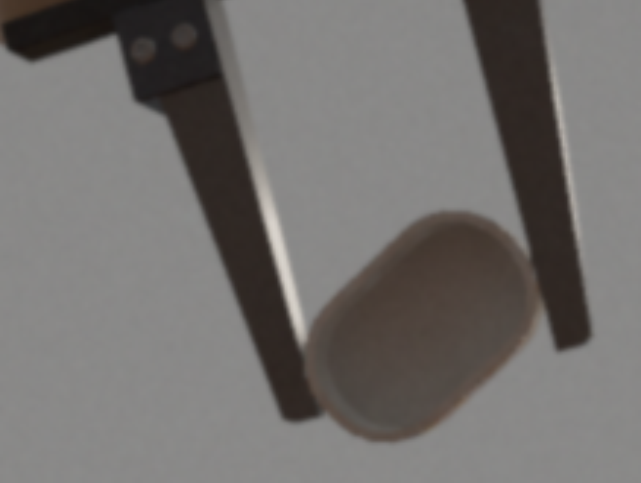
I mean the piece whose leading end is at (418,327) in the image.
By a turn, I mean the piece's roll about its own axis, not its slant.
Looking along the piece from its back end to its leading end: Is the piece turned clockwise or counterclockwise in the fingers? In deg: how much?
27° clockwise
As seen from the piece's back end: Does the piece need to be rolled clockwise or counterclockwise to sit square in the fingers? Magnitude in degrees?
27° counterclockwise
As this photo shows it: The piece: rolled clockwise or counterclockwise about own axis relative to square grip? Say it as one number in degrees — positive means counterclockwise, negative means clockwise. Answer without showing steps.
27
